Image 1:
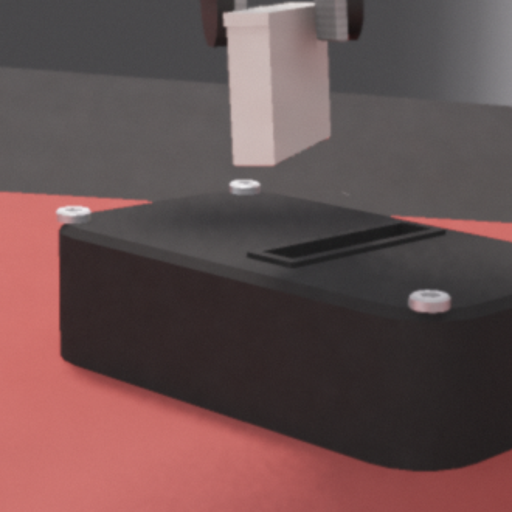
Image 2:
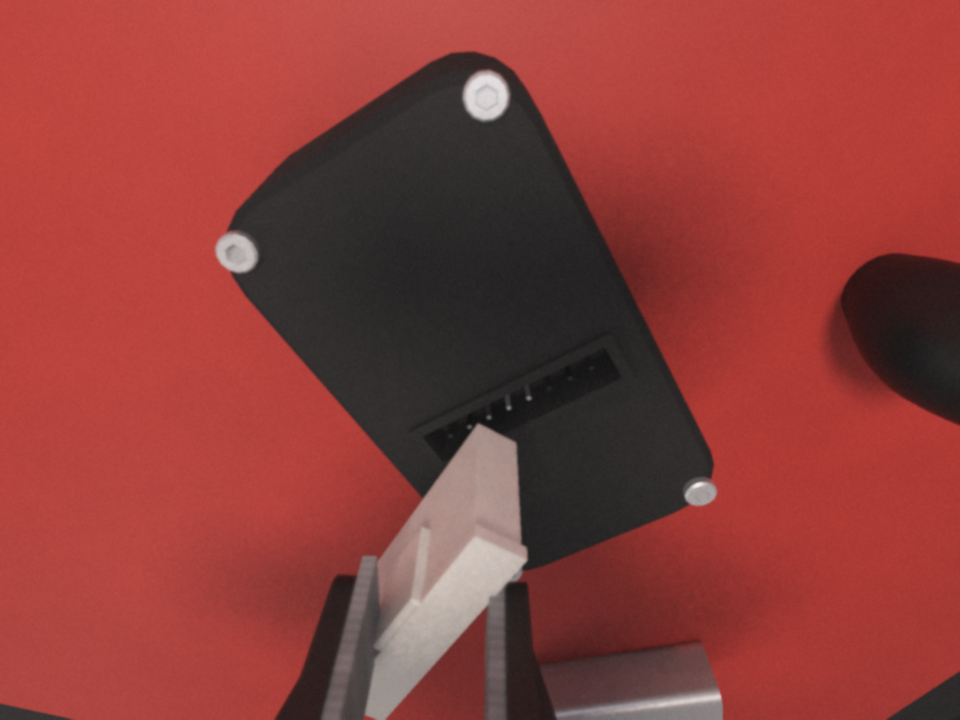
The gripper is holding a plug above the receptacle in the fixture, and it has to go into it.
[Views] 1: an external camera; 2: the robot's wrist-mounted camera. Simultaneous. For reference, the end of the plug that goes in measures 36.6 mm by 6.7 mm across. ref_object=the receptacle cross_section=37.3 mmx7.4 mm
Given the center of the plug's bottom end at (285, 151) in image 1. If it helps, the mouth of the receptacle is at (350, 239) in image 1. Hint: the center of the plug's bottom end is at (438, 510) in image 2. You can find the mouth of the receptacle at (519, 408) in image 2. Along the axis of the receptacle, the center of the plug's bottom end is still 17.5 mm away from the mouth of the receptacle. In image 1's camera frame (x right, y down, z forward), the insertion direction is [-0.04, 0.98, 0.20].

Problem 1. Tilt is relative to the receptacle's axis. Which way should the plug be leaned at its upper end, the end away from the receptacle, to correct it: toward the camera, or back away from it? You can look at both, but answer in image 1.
Toward the camera
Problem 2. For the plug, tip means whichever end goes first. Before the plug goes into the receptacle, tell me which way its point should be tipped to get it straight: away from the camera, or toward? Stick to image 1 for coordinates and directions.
Away
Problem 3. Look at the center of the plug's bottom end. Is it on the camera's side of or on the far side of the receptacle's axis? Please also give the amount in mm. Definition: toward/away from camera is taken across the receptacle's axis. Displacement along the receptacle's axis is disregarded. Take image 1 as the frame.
camera's side, 11 mm
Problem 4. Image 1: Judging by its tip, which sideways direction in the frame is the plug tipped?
Right
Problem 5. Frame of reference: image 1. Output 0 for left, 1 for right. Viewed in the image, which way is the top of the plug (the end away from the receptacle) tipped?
0
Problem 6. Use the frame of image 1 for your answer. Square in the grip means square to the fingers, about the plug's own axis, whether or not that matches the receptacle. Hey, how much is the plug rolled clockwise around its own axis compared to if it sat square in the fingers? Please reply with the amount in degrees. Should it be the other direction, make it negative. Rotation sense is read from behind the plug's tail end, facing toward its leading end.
29
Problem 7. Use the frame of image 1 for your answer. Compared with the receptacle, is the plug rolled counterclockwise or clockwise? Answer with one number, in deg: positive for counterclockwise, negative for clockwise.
29
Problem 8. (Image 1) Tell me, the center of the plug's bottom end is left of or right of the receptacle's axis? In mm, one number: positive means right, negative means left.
-12
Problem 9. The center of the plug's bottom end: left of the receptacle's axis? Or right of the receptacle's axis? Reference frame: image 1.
left
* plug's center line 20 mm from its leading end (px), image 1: (280, 32)
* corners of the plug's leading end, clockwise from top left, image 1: (233, 166), (294, 137), (330, 137), (274, 166)
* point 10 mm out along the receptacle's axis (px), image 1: (351, 184)
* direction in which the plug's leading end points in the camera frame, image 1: [0.02, 0.98, 0.17]
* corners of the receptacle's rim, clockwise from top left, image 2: (422, 436), (605, 347), (622, 377), (443, 462)
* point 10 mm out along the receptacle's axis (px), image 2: (524, 443)
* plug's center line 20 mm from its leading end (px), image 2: (426, 612)
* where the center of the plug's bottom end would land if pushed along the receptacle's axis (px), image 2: (441, 441)
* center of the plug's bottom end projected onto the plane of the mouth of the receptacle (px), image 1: (283, 252)
